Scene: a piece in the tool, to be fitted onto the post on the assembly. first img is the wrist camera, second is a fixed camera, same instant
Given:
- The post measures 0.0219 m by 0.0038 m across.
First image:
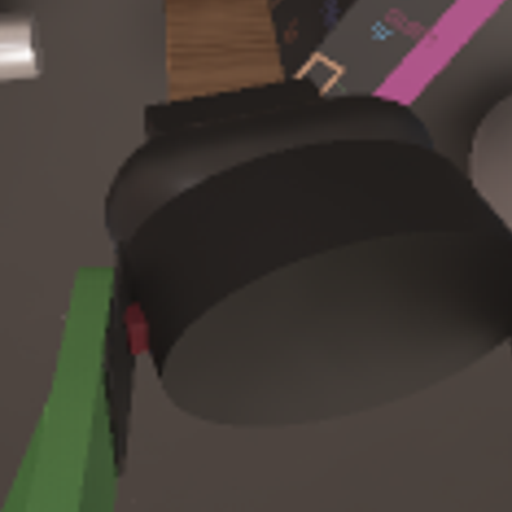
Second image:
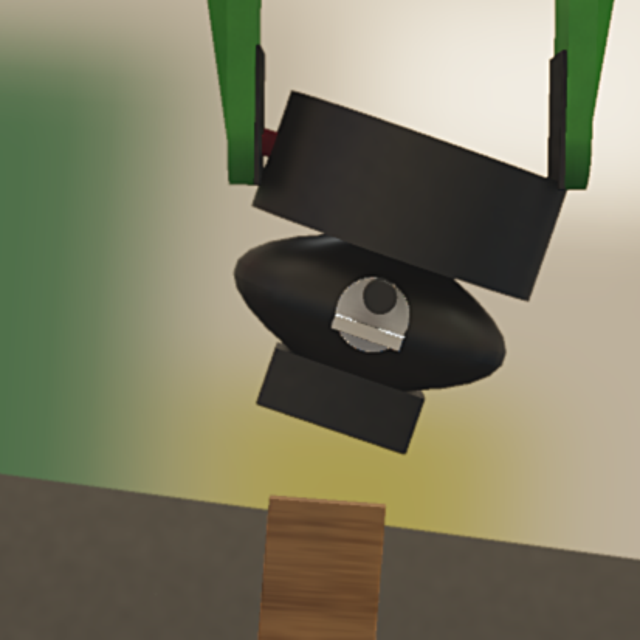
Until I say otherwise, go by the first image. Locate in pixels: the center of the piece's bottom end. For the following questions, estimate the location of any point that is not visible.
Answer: x=229, y=119
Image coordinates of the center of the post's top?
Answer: x=228, y=107
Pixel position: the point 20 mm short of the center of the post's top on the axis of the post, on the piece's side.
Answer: x=235, y=167
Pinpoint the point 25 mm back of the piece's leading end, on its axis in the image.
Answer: x=278, y=199
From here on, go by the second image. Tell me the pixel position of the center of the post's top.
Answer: x=327, y=501
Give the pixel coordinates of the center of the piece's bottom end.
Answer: x=330, y=425
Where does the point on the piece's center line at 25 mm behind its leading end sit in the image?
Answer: x=373, y=301
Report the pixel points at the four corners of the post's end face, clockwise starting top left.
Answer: x=269, y=495, x=385, y=503, x=386, y=507, x=268, y=498
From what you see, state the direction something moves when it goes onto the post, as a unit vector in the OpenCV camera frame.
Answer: [-0.08, 1.00, 0.03]
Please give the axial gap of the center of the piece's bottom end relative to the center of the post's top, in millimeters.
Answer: 13 mm
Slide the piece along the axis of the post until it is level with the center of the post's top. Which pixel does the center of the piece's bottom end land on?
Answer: x=325, y=495
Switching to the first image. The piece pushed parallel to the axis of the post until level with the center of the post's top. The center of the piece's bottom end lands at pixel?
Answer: x=224, y=81
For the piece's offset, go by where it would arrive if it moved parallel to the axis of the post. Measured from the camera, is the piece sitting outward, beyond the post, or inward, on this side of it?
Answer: Inward
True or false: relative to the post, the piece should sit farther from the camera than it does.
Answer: True
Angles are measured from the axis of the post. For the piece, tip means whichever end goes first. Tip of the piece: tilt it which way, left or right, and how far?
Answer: 14.4° to the right
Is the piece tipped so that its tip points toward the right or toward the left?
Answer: Its tip points toward the left.
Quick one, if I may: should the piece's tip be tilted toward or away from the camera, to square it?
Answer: Away
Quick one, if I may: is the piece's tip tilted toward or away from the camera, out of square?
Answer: Toward
